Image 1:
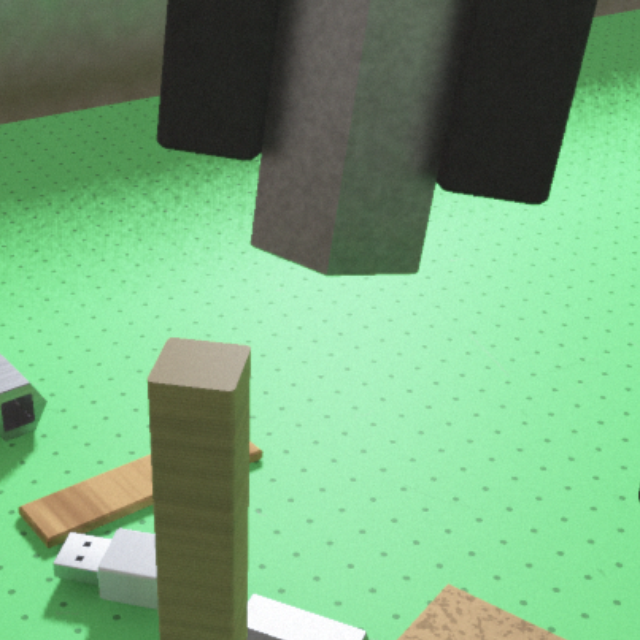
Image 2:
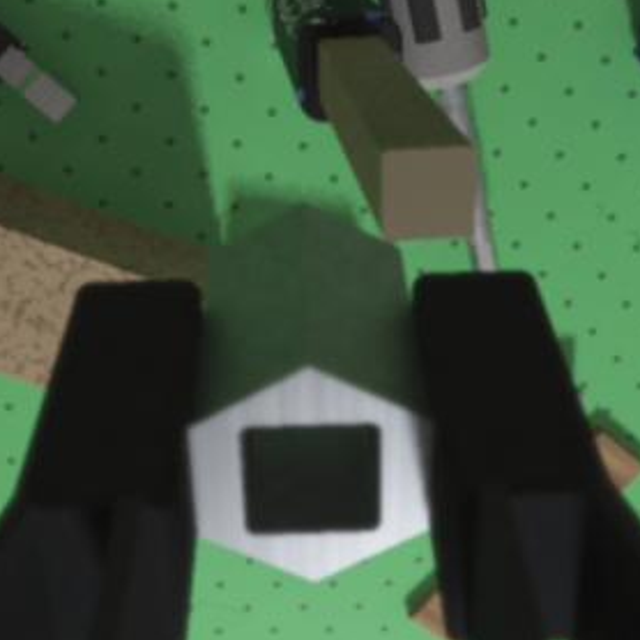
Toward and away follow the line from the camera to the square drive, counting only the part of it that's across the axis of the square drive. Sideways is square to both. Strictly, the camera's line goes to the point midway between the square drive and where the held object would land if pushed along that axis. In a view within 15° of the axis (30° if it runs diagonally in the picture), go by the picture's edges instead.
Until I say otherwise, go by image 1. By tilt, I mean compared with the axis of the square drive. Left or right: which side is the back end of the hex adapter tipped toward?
Right
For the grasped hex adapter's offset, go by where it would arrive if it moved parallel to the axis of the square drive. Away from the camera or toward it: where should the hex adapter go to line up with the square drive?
Toward it
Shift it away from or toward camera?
Toward
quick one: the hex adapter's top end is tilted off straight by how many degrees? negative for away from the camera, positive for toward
-7°
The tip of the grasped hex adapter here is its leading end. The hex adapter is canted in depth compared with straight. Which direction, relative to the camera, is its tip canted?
Toward the camera
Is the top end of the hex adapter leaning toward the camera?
No
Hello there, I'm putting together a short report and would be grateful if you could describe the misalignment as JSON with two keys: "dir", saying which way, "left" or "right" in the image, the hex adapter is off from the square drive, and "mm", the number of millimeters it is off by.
{"dir": "right", "mm": 14.2}
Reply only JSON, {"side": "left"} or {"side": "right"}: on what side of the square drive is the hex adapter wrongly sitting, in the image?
{"side": "right"}
